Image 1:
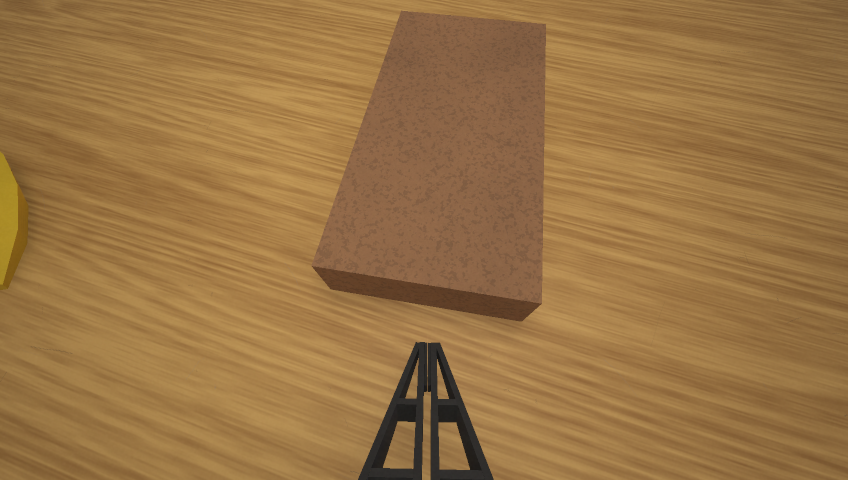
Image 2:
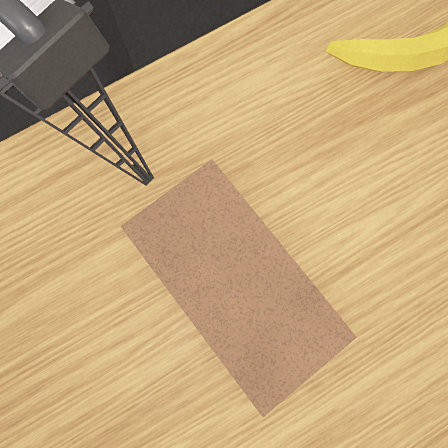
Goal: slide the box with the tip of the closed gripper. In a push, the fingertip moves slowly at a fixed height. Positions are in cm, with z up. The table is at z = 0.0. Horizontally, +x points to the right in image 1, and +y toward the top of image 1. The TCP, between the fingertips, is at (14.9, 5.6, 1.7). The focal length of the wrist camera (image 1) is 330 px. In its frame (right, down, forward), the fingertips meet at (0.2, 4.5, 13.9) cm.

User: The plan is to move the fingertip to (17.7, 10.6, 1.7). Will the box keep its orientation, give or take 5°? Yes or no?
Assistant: No

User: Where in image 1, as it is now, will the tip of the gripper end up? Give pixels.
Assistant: (486, 238)

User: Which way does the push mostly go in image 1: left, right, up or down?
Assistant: up

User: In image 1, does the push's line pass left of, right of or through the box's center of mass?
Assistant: Right of it

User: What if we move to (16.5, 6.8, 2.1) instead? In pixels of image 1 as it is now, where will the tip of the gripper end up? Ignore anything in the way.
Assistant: (465, 314)

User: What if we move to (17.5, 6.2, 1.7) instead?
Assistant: (488, 331)
